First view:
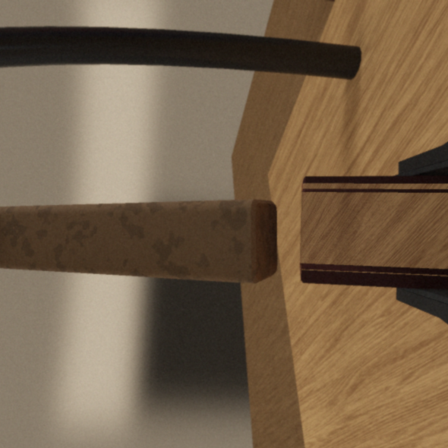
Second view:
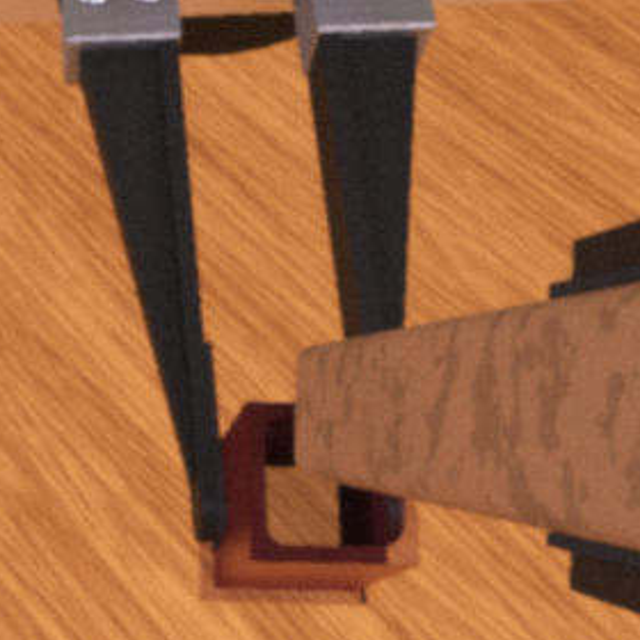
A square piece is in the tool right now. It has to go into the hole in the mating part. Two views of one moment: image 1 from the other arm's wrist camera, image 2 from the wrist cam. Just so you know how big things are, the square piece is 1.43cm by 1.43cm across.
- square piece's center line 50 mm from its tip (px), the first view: (55, 237)
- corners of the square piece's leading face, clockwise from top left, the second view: (300, 350), (423, 352), (422, 473), (299, 470)
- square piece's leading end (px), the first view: (267, 239)
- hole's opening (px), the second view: (332, 481)
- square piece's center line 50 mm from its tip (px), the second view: (558, 414)
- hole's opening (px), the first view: (301, 228)
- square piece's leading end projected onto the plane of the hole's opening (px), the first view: (301, 240)
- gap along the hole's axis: 5.9 mm
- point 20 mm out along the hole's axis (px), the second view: (377, 444)
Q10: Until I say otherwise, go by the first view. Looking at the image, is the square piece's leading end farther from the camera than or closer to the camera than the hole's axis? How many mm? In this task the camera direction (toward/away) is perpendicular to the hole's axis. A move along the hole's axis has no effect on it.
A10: closer, 6.5 mm
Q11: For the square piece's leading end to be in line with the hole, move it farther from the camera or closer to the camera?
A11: farther
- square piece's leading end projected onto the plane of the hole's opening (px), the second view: (348, 423)
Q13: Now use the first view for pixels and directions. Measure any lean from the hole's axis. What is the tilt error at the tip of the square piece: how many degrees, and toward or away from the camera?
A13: 13° toward the camera
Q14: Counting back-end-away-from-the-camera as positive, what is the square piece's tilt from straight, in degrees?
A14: 13 degrees
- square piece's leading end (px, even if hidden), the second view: (361, 411)
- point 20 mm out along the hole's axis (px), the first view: (198, 225)
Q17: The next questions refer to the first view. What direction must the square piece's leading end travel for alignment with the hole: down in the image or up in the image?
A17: up
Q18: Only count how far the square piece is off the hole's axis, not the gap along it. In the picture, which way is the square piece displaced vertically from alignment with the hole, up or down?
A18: Down
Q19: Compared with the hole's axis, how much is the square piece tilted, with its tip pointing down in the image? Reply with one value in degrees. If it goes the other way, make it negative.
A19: -1
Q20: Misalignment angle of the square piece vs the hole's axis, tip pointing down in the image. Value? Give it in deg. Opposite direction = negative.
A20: -1
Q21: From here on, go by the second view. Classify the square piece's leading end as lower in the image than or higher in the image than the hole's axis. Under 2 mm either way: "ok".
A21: higher
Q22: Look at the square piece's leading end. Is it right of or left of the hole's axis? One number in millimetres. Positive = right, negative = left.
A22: 2.3
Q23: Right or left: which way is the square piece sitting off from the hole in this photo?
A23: right
